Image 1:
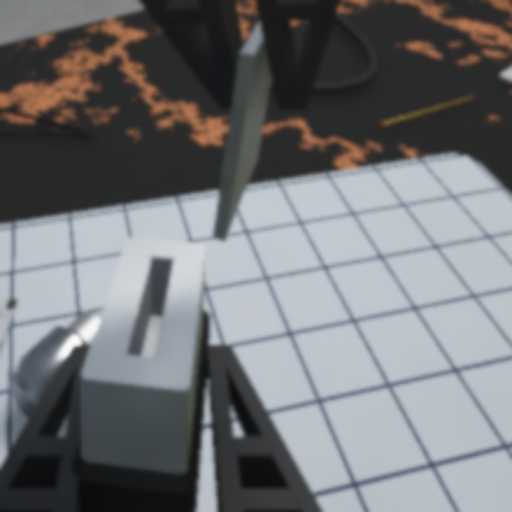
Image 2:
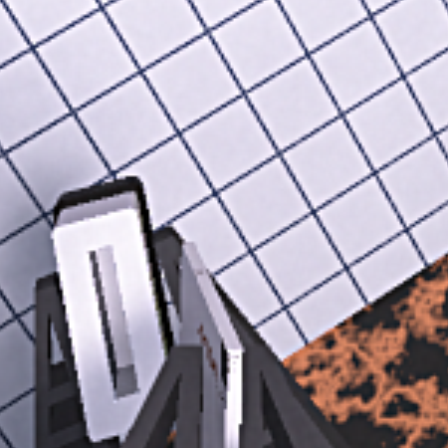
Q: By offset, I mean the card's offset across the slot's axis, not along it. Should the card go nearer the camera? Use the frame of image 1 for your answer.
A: Yes

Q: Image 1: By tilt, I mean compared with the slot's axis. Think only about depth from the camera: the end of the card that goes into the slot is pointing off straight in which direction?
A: Away from the camera

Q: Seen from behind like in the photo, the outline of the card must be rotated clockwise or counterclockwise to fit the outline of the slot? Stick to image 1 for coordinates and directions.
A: counterclockwise

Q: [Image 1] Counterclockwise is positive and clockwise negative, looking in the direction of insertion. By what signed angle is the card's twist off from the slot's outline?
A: -12°

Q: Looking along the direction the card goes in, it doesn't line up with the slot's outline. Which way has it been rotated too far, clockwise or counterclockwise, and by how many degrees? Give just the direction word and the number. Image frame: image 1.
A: clockwise 12

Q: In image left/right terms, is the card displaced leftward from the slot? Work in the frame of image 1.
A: No

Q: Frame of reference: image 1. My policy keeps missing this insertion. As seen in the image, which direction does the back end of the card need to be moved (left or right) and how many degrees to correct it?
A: Left, 5 degrees

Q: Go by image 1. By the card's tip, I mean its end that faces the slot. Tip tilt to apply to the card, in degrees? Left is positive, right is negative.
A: -5°

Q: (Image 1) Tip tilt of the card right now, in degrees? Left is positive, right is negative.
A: +5°
